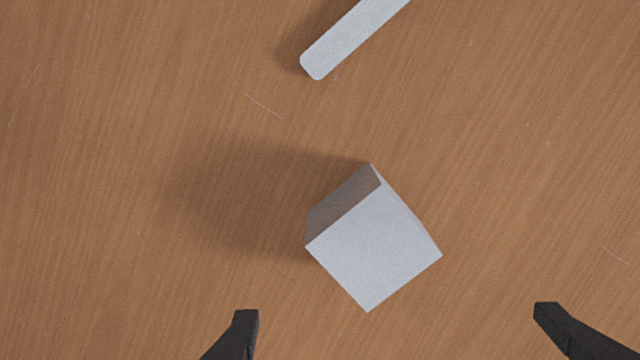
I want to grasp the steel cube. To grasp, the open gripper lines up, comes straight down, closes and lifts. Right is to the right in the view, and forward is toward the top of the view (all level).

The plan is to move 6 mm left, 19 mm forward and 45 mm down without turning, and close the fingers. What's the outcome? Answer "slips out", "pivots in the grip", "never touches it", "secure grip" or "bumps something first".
never touches it
